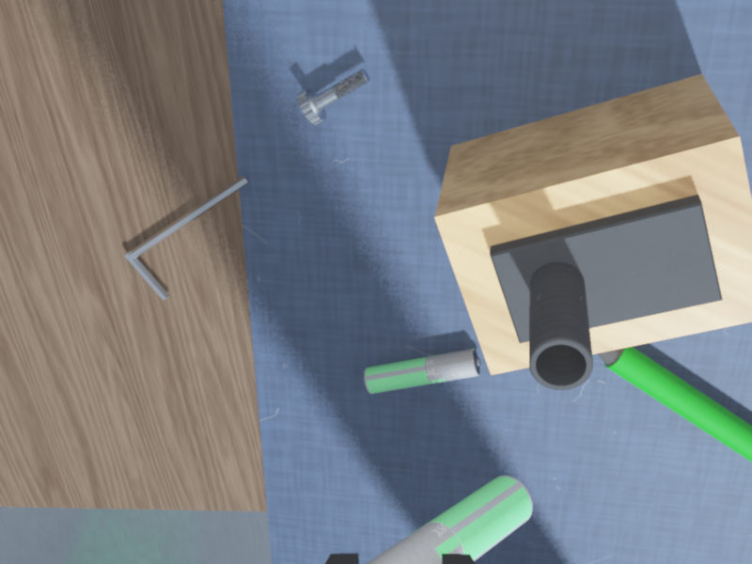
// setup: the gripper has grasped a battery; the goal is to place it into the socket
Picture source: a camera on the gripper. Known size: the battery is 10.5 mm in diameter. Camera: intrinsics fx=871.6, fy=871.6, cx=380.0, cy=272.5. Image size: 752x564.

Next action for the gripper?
Tilt the battery's tail end 30° right and 17° farther from the camera, pivoting on its tip. Shift the battery 11.1 mm right and 6.7 mm closer to the camera. Then guide it straight in.
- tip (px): (511, 499)
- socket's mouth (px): (560, 365)
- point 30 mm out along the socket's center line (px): (564, 446)
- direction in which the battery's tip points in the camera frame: [0.64, -0.18, 0.75]
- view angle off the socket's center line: 34°
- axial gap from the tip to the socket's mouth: 39.3 mm
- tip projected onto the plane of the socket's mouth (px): (514, 387)
